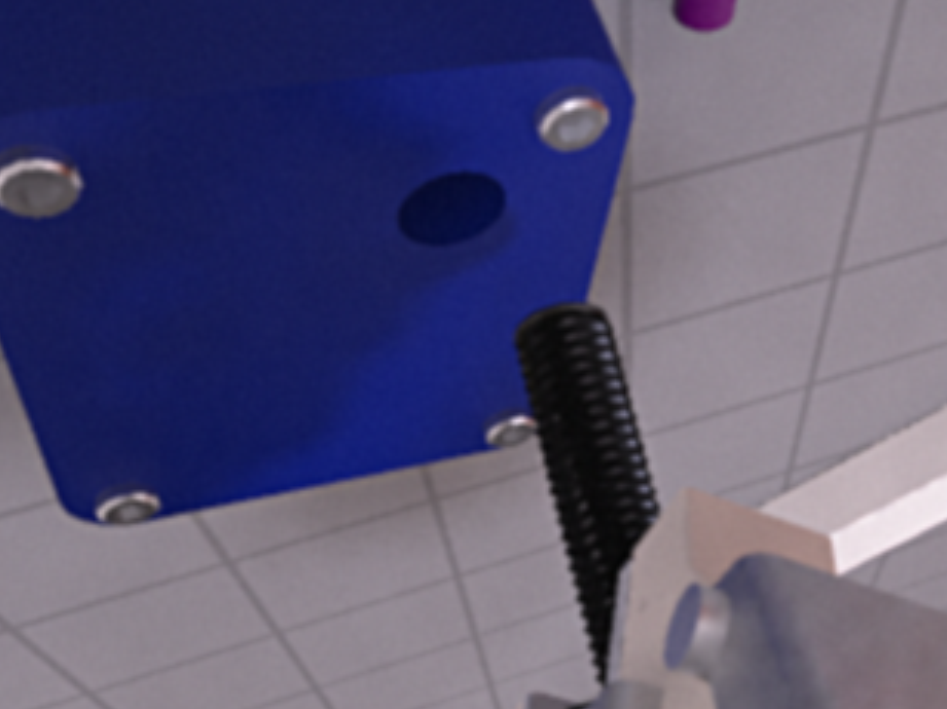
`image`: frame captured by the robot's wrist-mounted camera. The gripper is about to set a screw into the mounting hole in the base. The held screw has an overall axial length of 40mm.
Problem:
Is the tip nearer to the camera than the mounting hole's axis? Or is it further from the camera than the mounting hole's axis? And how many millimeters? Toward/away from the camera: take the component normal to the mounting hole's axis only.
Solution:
Further, 3 mm
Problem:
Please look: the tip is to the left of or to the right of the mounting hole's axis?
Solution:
Right
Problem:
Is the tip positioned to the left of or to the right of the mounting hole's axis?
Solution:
Right
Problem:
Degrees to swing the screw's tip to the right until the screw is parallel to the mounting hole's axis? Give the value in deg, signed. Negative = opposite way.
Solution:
-6.6
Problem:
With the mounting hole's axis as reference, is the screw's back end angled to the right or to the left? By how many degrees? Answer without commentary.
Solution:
Left, 6.6 degrees
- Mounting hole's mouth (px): (452, 210)
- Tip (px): (561, 327)
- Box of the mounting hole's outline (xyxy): [397, 171, 506, 246]
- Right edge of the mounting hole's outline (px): (505, 191)
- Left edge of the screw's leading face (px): (514, 338)
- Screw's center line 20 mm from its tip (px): (619, 558)
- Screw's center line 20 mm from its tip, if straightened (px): (648, 548)
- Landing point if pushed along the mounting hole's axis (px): (515, 211)
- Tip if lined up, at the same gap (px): (497, 328)
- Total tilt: 6.7 degrees
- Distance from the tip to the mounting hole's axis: 5 mm
